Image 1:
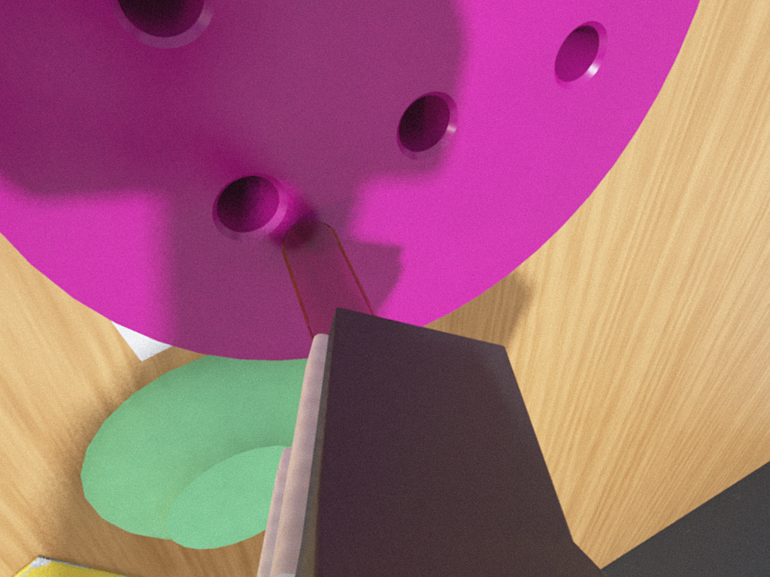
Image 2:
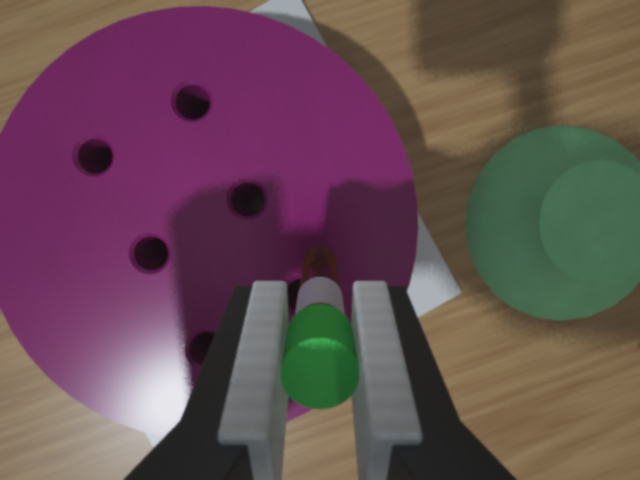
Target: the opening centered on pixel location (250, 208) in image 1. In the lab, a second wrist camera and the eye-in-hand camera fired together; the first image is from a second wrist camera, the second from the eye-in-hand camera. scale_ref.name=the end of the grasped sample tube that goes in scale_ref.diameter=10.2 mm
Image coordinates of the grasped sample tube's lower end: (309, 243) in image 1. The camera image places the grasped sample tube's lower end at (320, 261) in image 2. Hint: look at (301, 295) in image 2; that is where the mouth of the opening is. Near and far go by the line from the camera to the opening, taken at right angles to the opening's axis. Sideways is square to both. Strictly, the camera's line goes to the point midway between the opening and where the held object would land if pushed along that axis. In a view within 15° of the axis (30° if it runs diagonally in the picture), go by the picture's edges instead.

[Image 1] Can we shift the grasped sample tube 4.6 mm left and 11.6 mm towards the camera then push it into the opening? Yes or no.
No. Swing the grasped sample tube's back end 8 degrees right and 9 degrees away from the camera, pivoting on its tip. Then make that move, and slide it straight in.
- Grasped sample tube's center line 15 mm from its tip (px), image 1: (328, 291)
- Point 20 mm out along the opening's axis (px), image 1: (297, 277)
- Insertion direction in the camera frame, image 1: [-0.48, -0.59, 0.65]
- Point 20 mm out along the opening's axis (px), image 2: (299, 308)
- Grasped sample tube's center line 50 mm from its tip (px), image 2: (320, 337)
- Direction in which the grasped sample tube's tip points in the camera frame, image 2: [0.00, -0.23, 0.97]
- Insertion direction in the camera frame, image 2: [-0.02, -0.02, 1.00]
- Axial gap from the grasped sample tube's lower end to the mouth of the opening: 2.3 mm
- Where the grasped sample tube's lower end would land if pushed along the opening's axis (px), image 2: (319, 260)
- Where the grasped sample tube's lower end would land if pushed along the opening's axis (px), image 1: (303, 236)

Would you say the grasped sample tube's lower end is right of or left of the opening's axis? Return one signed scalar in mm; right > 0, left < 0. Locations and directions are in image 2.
5.7

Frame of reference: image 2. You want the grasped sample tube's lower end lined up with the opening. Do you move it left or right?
Left
